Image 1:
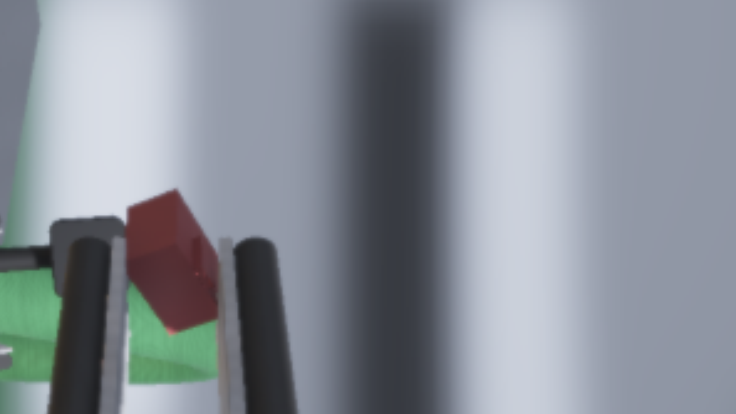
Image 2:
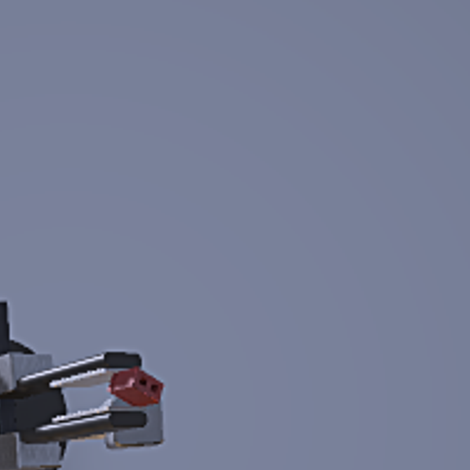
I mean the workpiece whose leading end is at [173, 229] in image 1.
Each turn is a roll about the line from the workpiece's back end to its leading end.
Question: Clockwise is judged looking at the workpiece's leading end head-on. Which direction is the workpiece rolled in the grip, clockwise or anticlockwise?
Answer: Clockwise
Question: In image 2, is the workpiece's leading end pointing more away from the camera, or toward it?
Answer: Toward
